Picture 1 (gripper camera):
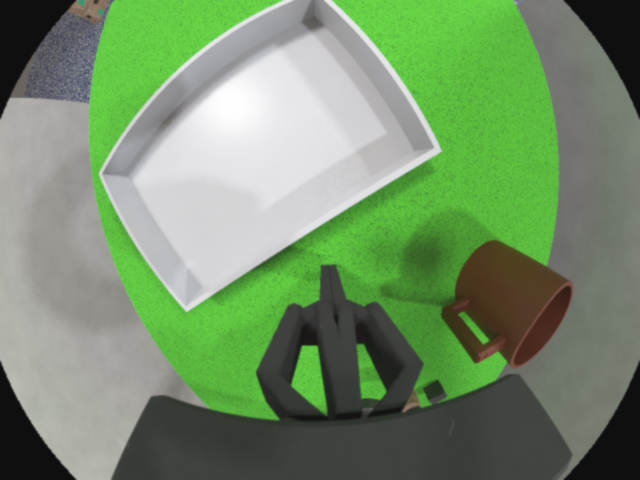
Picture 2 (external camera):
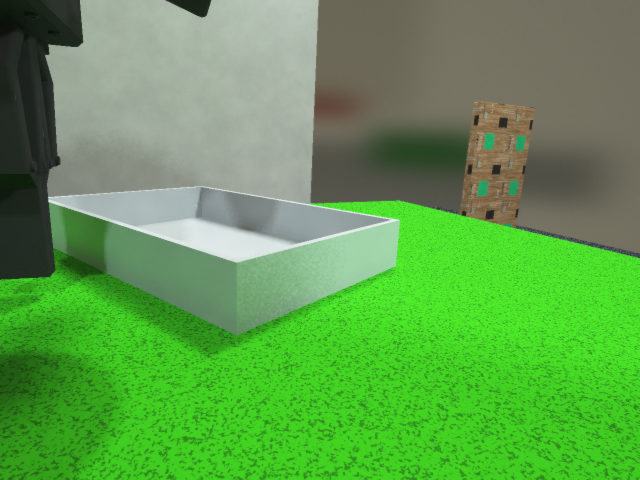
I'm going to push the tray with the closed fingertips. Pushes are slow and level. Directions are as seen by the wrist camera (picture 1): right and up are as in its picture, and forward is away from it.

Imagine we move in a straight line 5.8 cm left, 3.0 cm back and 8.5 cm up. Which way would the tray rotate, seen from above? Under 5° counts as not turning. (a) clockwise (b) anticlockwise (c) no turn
c

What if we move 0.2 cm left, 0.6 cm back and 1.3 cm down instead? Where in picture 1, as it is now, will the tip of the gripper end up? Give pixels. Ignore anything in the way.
(326, 296)

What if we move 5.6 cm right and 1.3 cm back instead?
(405, 278)
